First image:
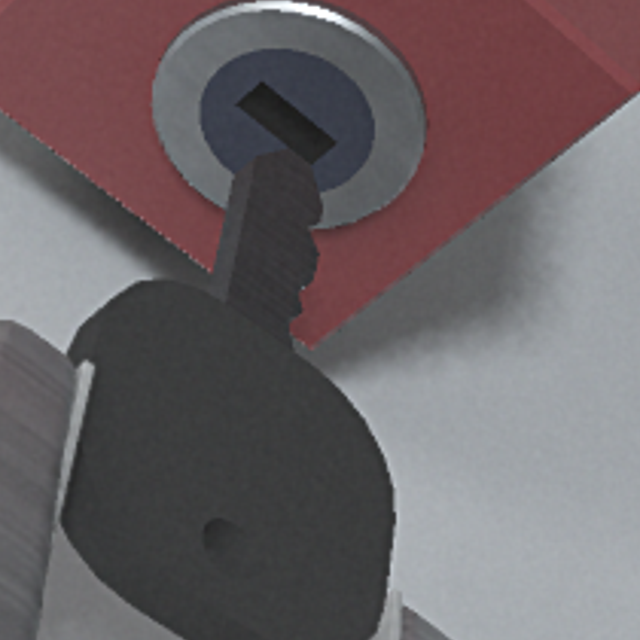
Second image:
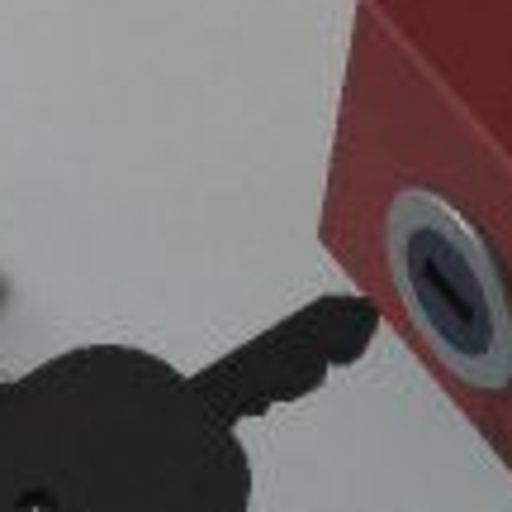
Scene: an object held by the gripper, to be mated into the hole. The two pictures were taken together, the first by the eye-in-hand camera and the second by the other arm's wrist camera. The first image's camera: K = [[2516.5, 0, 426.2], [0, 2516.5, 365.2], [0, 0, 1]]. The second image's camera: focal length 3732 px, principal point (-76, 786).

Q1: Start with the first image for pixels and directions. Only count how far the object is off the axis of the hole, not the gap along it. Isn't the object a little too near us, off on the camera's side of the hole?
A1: Yes
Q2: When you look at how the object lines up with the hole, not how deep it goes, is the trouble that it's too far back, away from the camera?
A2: No
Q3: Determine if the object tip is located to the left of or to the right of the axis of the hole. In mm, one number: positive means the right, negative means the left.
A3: 0.9
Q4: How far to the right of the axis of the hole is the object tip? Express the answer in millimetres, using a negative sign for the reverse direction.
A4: 0.9
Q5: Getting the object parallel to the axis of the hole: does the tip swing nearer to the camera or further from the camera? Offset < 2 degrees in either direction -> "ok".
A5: ok
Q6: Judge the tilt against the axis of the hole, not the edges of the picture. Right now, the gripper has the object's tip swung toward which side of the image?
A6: Left
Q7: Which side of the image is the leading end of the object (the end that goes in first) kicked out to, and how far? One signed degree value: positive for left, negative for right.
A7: 3°
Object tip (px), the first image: (288, 166)
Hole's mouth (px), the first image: (287, 123)
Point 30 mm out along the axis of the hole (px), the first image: (207, 399)
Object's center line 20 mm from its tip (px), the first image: (249, 365)
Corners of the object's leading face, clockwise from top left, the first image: (265, 167), (288, 148), (310, 164), (287, 184)
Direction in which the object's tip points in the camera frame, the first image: [0.08, -0.67, 0.73]
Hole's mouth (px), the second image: (448, 292)
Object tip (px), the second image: (372, 311)
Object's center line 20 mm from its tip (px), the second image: (192, 423)
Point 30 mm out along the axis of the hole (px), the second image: (170, 444)
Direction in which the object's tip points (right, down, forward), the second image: [0.81, -0.51, 0.28]
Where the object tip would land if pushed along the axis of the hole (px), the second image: (449, 269)
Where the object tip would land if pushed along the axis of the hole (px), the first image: (307, 96)
